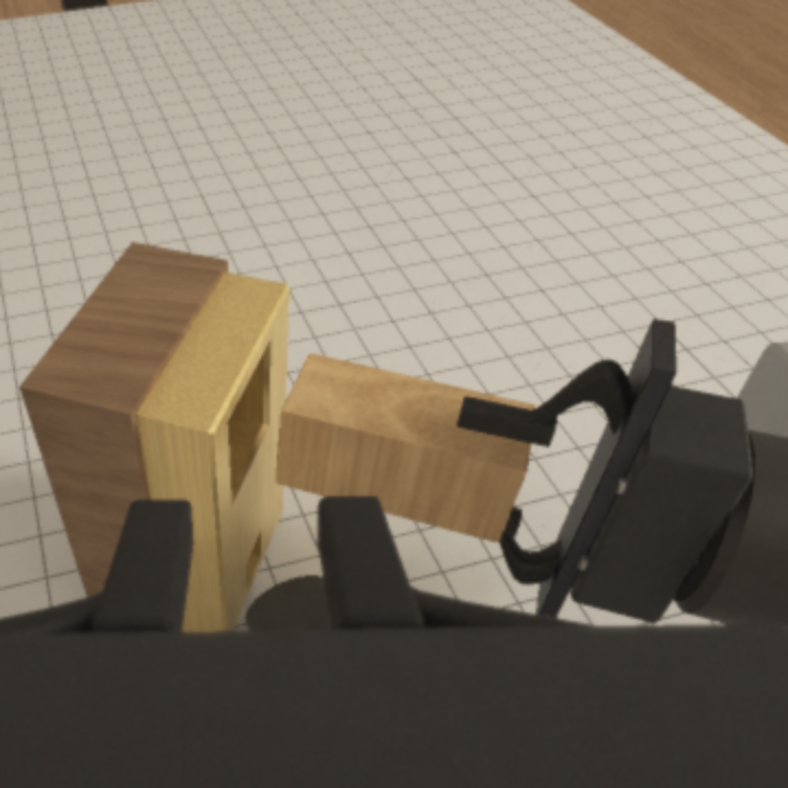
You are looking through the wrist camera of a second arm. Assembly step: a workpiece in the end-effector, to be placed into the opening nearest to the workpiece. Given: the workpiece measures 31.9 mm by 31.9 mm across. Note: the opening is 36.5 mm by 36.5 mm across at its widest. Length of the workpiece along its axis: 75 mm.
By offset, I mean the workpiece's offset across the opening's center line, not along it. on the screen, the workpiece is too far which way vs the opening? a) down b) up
b
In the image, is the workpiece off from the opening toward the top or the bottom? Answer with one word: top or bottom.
top
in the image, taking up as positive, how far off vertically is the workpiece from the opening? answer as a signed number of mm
+4.9 mm
